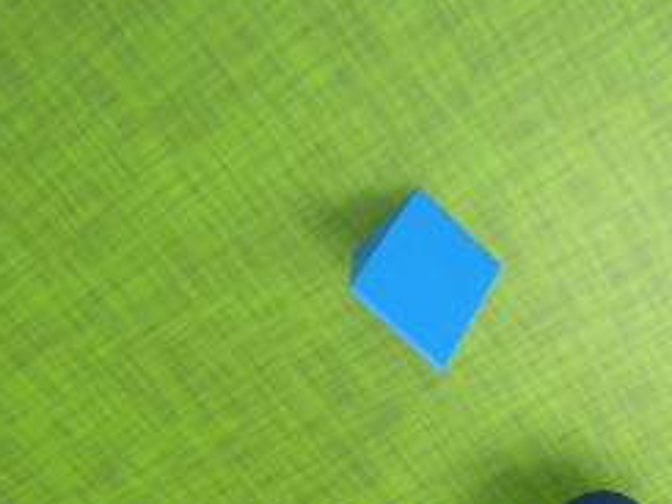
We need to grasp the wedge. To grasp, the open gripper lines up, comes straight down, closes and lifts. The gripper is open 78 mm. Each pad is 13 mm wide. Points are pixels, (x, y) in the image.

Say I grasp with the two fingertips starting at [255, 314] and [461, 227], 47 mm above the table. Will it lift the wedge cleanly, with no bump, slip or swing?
No.
